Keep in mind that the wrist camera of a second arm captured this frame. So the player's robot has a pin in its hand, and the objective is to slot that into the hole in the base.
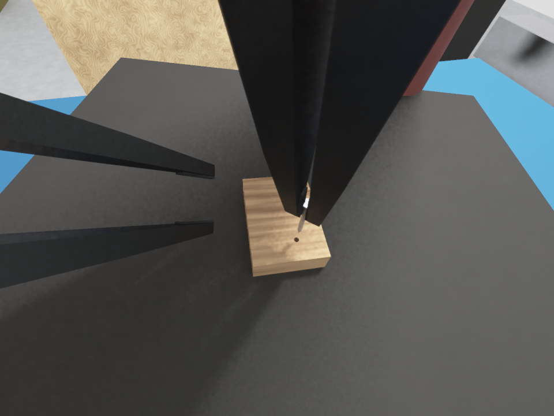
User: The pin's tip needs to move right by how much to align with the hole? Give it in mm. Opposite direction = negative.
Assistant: 0

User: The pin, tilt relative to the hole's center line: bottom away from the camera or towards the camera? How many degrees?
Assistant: 0°

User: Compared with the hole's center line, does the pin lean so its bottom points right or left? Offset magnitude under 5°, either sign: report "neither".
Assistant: neither
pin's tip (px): (298, 232)
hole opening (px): (296, 239)
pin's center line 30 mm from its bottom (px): (307, 203)
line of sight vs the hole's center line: 29°
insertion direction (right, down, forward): [-0.08, 0.57, 0.82]
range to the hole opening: 16.1 cm
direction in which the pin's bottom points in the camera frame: [-0.08, 0.57, 0.82]
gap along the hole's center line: 9 mm
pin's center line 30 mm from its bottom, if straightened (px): (307, 203)
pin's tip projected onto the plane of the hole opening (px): (296, 239)
